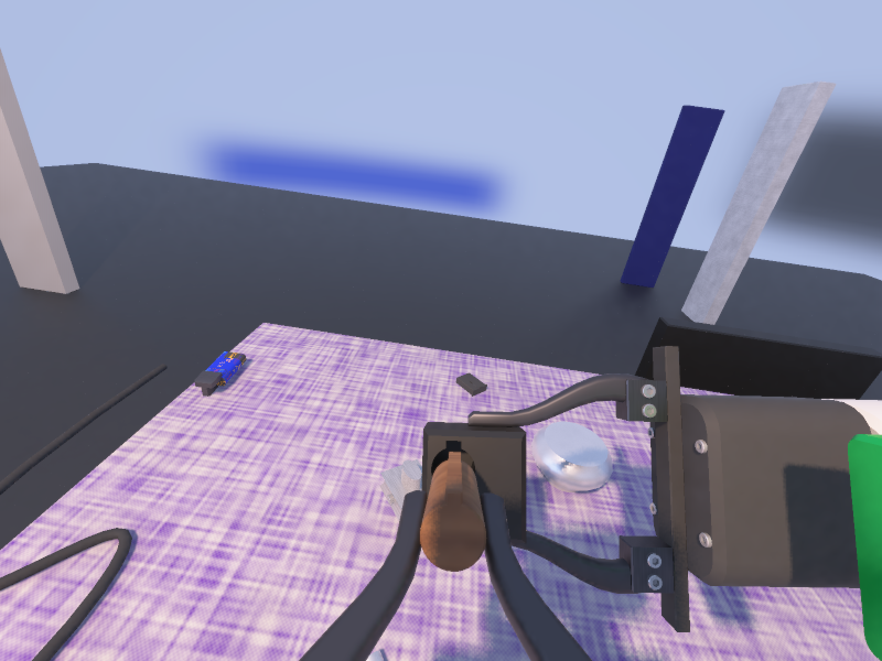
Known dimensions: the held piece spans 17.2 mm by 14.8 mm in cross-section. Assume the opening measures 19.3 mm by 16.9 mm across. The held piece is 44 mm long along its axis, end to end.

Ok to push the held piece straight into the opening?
Yes. It's lined up and straight, so guide it straight in.
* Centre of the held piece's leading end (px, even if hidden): (454, 481)
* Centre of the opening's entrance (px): (453, 469)
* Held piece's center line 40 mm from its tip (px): (453, 529)
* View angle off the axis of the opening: 14 degrees
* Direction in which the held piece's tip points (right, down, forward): [0.04, 0.11, 0.99]

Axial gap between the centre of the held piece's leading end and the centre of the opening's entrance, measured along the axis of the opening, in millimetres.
Unclear when looking along the axis: probably 4 to 20 mm. A side view would help.
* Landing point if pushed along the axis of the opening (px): (454, 468)
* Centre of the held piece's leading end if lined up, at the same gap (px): (452, 483)
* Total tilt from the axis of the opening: 0 degrees
